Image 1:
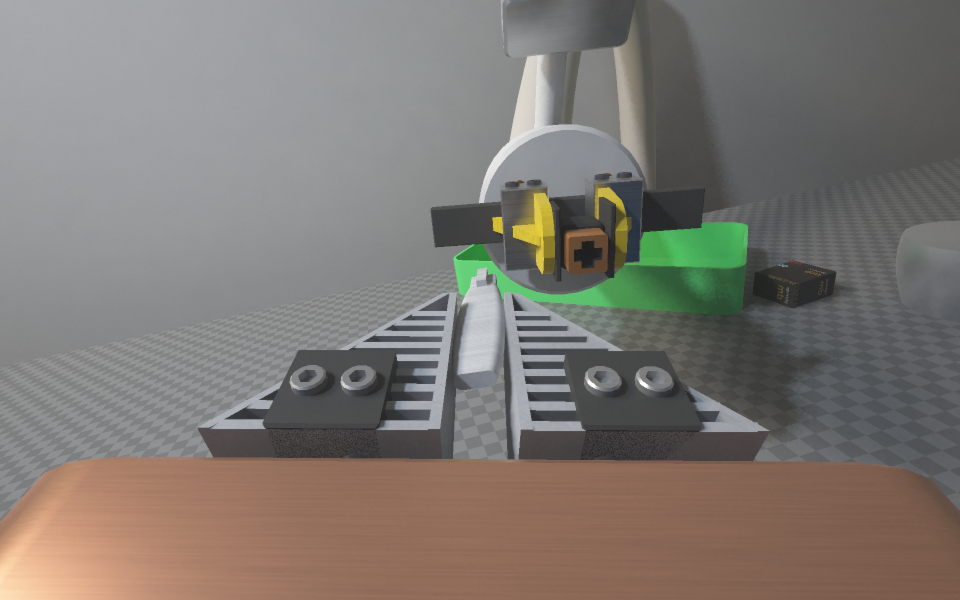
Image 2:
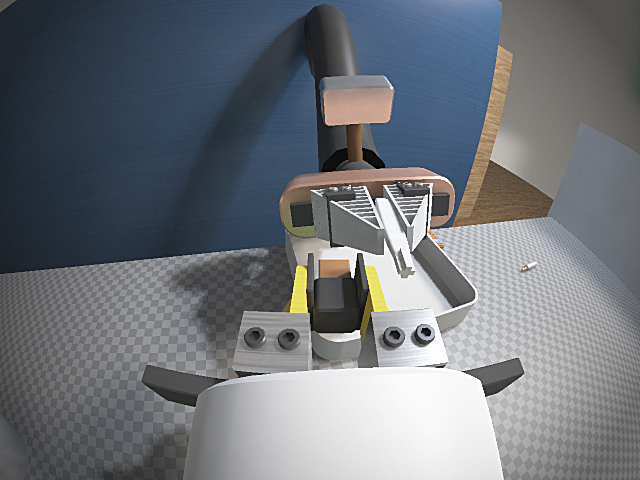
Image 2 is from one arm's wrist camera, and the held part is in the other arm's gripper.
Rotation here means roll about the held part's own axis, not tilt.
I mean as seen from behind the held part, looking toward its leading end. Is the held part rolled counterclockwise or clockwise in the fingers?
Counterclockwise
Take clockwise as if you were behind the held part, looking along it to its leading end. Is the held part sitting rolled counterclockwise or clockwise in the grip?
Counterclockwise
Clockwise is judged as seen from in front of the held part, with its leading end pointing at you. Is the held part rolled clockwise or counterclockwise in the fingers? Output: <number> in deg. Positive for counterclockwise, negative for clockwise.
-10
